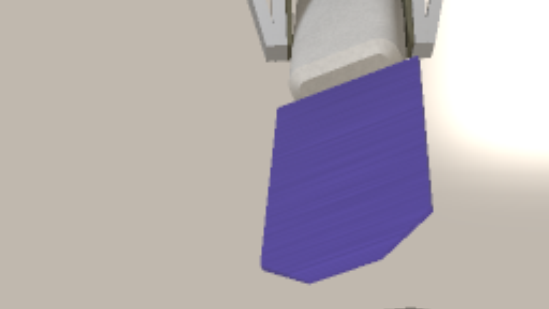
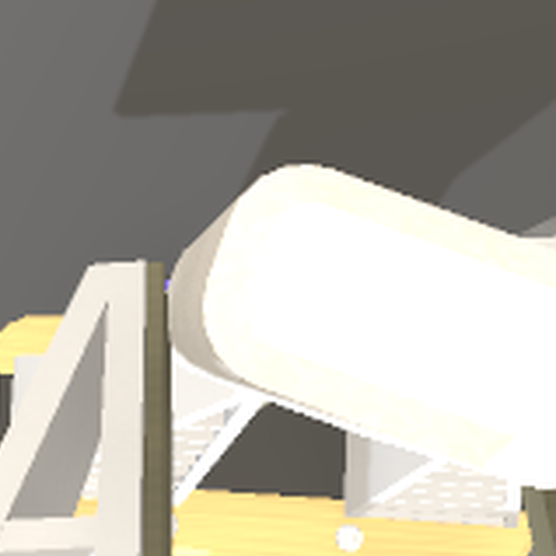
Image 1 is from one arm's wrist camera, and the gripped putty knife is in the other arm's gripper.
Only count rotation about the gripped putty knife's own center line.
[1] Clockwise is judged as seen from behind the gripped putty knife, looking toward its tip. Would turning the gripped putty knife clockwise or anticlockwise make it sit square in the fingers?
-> anticlockwise
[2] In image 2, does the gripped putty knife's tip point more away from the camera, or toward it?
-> away
